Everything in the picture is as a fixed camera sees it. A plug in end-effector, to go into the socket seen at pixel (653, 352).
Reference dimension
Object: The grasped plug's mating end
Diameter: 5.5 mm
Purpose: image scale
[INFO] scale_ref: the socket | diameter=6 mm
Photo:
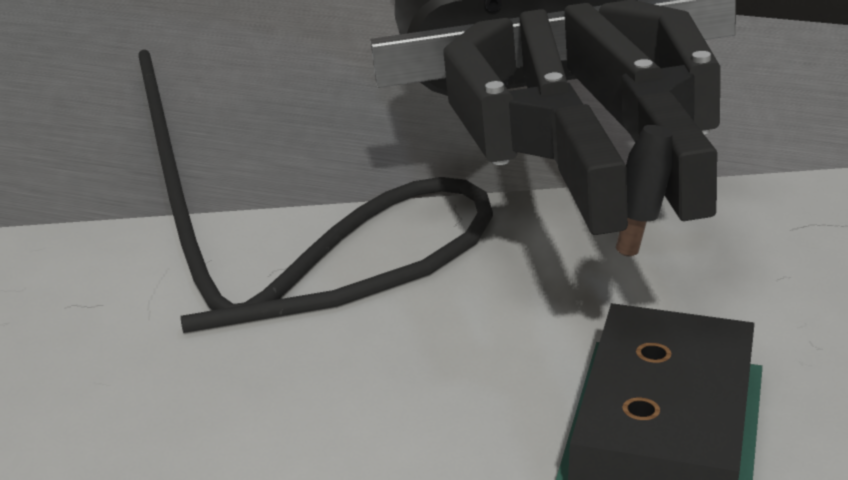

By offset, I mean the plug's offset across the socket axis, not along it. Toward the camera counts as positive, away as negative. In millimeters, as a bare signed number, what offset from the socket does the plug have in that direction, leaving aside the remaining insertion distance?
-9.1
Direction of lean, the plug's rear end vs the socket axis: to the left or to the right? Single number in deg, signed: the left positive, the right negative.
-9
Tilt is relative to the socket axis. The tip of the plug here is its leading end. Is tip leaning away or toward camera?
toward
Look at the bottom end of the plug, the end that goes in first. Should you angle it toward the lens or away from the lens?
away
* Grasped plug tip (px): x=626, y=252
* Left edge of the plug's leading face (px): x=618, y=250
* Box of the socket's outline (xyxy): [640, 345, 666, 359]
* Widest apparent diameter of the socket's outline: 26 px
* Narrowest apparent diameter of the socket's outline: 14 px
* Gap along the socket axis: 21.1 mm
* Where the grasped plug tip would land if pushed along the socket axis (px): x=620, y=328
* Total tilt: 9 degrees
